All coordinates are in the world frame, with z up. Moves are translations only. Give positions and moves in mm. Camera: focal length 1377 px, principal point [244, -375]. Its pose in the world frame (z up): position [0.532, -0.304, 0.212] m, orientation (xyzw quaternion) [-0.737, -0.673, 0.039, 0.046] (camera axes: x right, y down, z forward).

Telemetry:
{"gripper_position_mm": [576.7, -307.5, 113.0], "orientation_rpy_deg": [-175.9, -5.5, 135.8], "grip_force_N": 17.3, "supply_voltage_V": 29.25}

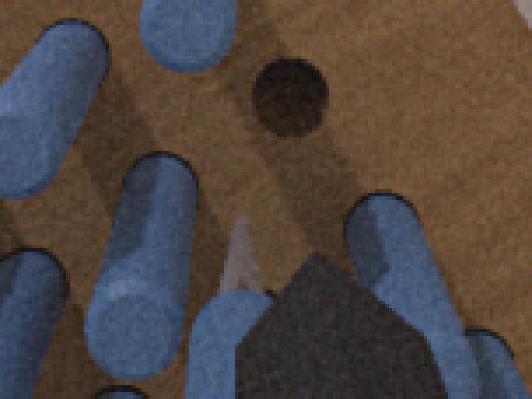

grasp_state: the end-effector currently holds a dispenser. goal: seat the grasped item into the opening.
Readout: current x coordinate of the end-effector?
576.7

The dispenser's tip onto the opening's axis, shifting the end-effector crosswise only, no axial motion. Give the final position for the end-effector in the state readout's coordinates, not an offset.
[567.5, -300.8, 113.0]

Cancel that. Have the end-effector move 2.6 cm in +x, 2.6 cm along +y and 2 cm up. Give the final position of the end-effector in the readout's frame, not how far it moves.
[602.7, -281.5, 133.0]
